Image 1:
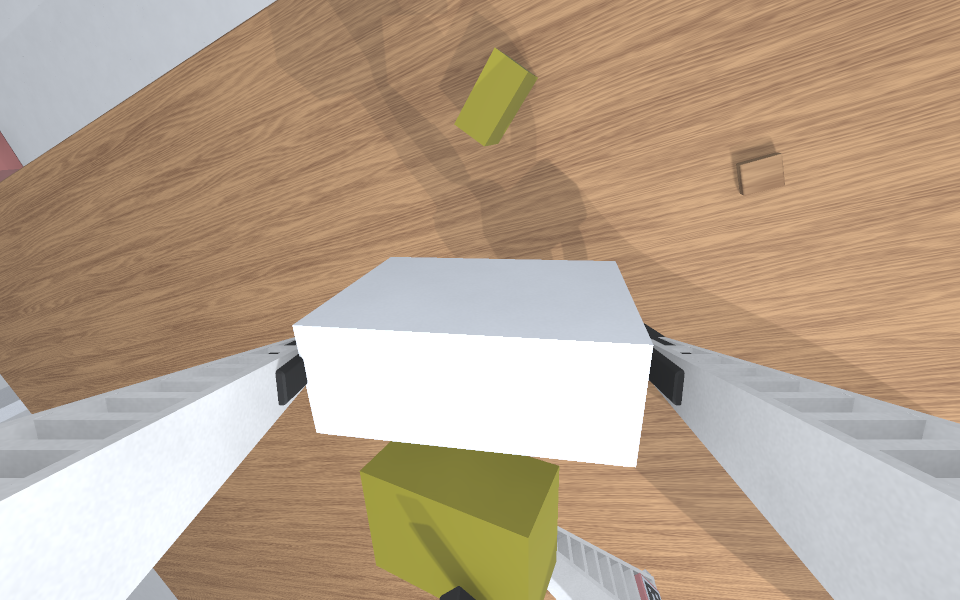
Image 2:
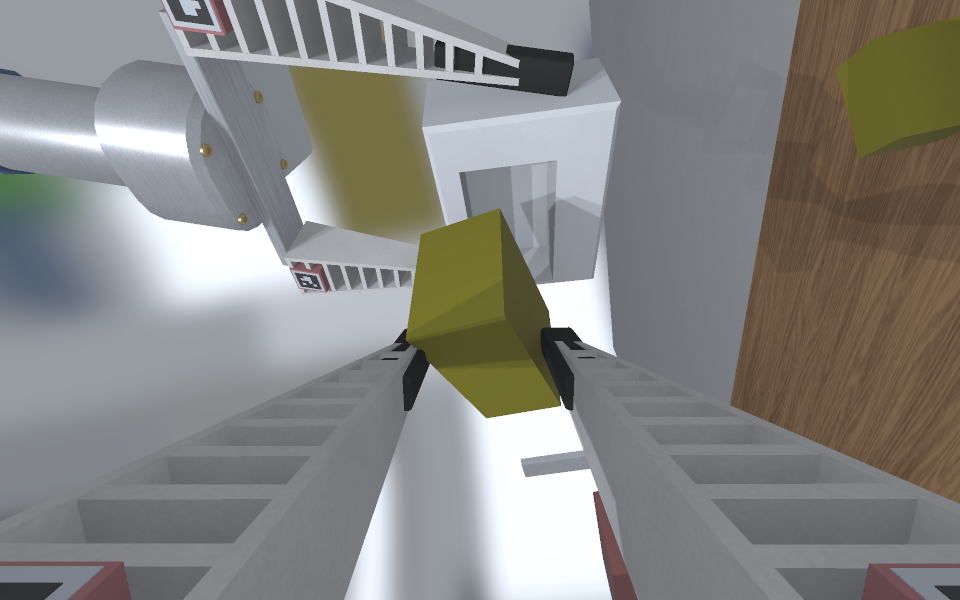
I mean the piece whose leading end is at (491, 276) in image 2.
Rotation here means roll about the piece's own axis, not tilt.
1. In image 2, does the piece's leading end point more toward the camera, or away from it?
away
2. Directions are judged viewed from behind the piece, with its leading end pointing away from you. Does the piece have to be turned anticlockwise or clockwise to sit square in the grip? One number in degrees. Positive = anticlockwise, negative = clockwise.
-21.8
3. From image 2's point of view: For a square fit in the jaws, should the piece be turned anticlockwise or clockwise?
clockwise
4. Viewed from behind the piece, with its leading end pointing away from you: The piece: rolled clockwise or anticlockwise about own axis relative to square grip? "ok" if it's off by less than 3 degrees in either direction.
anticlockwise
